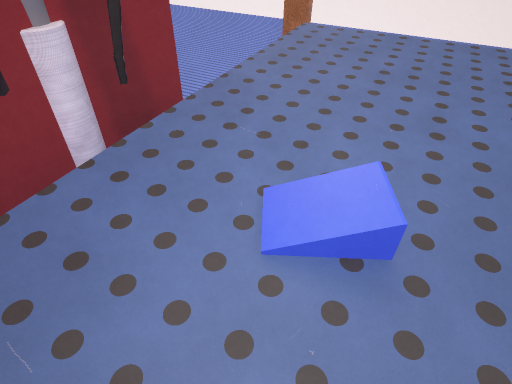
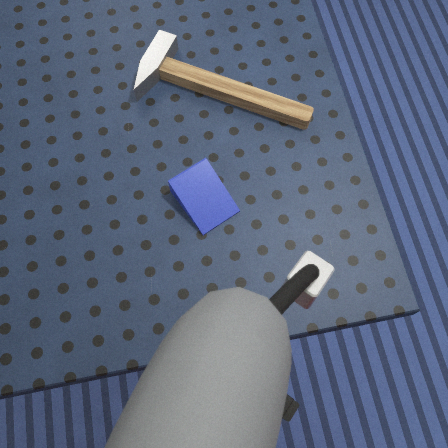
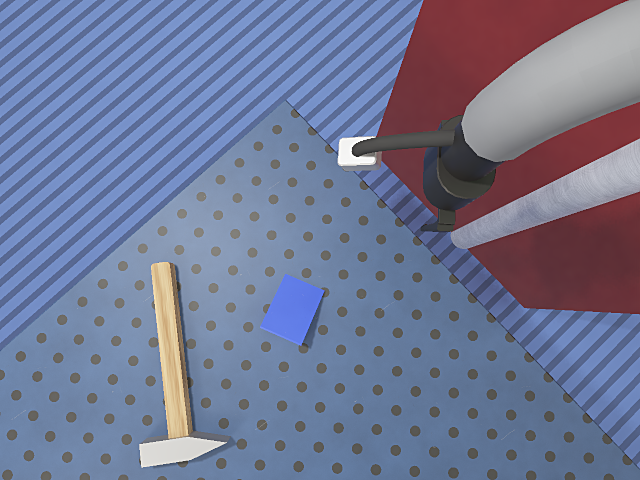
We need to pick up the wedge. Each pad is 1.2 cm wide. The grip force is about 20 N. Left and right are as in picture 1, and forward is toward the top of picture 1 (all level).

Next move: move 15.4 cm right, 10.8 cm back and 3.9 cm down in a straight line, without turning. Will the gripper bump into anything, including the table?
Yes.
